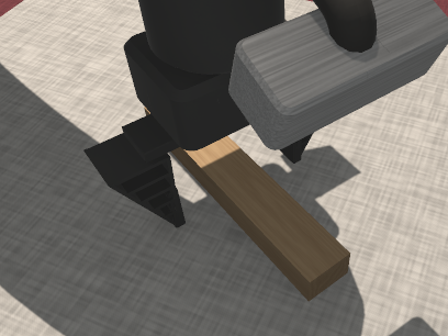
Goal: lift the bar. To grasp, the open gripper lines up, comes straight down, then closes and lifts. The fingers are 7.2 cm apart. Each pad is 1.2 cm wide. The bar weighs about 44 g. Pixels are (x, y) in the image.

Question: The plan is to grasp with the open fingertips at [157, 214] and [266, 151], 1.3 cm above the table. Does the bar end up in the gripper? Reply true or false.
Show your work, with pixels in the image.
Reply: Way in: clear.
The fingers overlap it by 0.5 cm from their tips.
Width at the pads: 2.6 cm
Once gripped, the pads press on it head-on.
Weight: about 44 g
Center of mass: [236, 182], 0.5 cm horizontally from the middle of where it's gripped
The pads can hold that.
Answer: true
